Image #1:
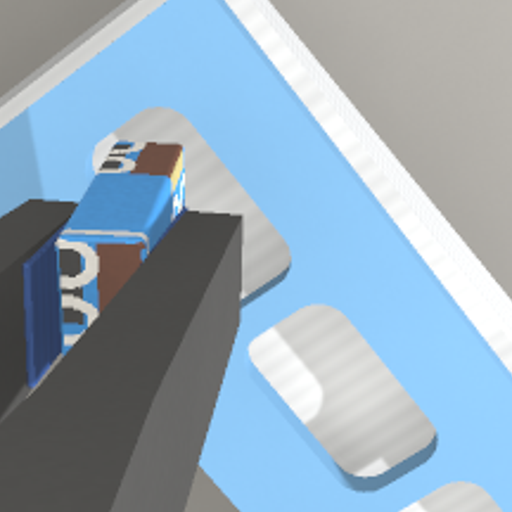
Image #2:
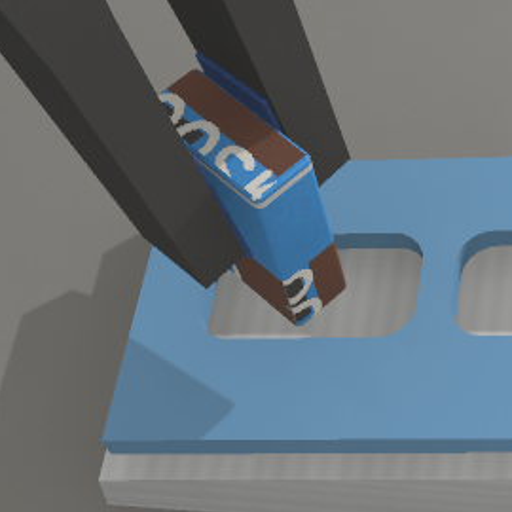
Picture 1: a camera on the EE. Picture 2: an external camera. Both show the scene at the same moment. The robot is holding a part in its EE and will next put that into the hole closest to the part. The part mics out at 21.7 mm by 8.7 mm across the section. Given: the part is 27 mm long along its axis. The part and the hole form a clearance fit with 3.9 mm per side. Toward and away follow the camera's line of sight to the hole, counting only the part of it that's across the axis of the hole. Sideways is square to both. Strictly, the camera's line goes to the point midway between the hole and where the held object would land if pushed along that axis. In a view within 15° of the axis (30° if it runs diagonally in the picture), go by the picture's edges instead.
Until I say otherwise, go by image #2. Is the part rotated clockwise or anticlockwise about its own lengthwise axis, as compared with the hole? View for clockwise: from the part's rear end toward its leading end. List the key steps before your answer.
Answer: Across its leading end, its midline runs from [244, 283] to [294, 241]
Matched to the hole, that would run from [263, 290] to [275, 235]
So it's rolled about 39° clockwise
Answer: Clockwise

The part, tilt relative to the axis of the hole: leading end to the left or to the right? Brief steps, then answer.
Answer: Leading end at [269, 262]
20 mm back along its center line: [237, 169]
If it were straight, that would be at [225, 170]
The difference has a component of 11.2 px to the right
At about 8.42 px/mm, that's 11.2 / 8.42 = 1.3 mm
Its rear end leans asin(1.3 / 20) = 4° that way, so its leading end points to the left
Answer: Left

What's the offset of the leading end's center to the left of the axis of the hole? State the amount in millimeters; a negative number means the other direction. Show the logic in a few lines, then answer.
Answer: Leading end at [269, 262], hole at [311, 284]
Gap along the axis ≈ 7.7 mm
Pushed straight in, it lands at [284, 294]
Its miss has a component of 28.4 px to the left
Scale that way ≈ 7.62 px/mm
Offset = 28.4 / 7.62 = 3.7 mm
Answer: 3.7
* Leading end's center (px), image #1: [151, 222]
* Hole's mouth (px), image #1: [188, 215]
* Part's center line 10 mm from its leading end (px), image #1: [136, 258]
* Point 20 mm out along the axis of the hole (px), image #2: [272, 197]
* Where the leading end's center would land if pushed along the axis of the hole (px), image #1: [164, 201]
